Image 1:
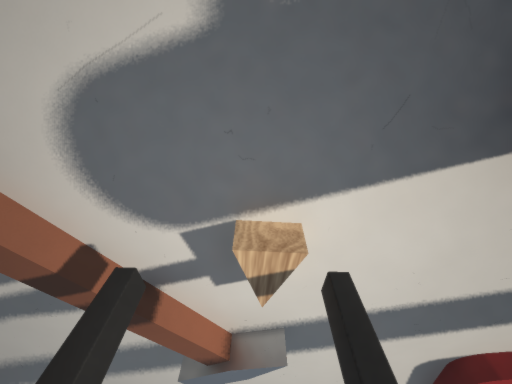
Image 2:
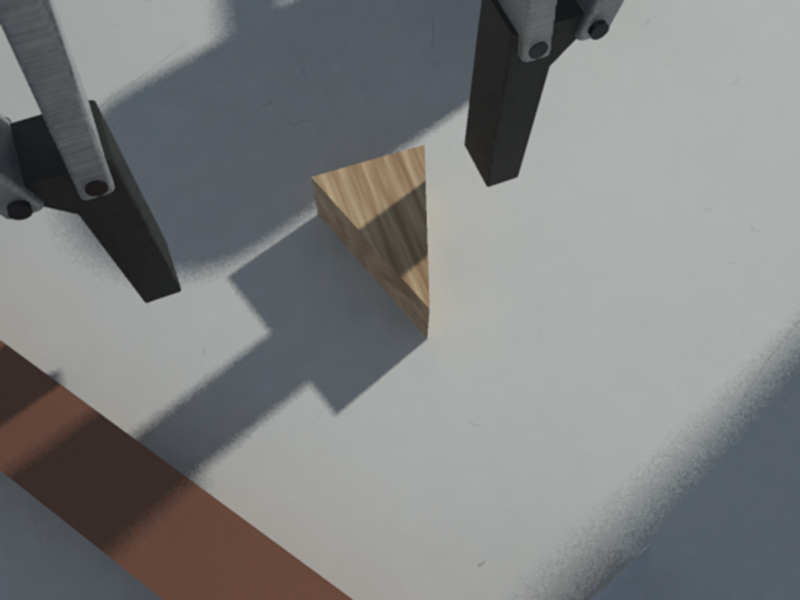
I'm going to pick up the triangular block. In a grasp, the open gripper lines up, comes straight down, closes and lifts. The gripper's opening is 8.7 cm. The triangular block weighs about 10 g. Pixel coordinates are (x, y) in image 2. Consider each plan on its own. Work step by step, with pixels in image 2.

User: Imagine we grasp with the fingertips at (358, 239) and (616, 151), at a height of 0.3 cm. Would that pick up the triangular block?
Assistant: Way in: a finger hits the triangular block at (362, 233).
Answer: No.

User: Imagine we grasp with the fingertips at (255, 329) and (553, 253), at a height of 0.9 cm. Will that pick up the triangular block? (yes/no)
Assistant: Way in: clear.
The fingers overlap it by 1.1 cm from their tips.
Width at the pads: 1.2 cm
Once gripped, the pads press on it about 20° from head-on.
Weight: about 10 g
Center of mass: (388, 225), 2.1 cm horizontally from the middle of where it's gripped
The pads can hold that.
Answer: yes

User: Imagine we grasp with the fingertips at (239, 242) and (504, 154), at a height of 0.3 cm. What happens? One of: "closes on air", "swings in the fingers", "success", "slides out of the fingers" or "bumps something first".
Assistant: Way in: clear.
The fingers overlap it by 1.7 cm from their tips.
Width at the pads: 3.3 cm
Once gripped, the pads press on it head-on.
Weight: about 10 g
Center of mass: (388, 225), 1.4 cm horizontally from the middle of where it's gripped
The pads can hold that.
Answer: success

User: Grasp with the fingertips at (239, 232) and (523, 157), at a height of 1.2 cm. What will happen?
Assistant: Way in: clear.
The fingers overlap it by 0.7 cm from their tips.
Width at the pads: 3.3 cm
Once gripped, the pads press on it head-on.
Weight: about 10 g
Center of mass: (388, 225), 1.1 cm horizontally from the middle of where it's gripped
The pads can hold that.
Answer: It's held firmly, and lifts cleanly.

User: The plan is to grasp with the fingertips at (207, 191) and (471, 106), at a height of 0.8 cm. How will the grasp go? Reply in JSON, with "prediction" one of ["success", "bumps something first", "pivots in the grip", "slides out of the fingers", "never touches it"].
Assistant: Way in: clear.
Between the pads: nothing. They close 0.7 cm to the side of it.
Answer: {"prediction": "never touches it"}
